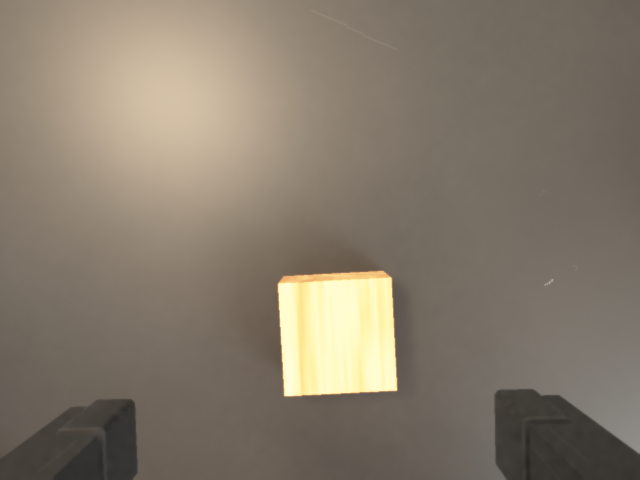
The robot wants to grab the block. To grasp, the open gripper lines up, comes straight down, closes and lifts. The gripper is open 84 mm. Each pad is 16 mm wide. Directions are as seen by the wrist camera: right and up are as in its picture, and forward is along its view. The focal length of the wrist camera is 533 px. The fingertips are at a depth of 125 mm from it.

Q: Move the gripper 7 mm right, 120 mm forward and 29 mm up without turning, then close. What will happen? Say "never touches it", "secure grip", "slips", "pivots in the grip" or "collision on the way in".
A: secure grip
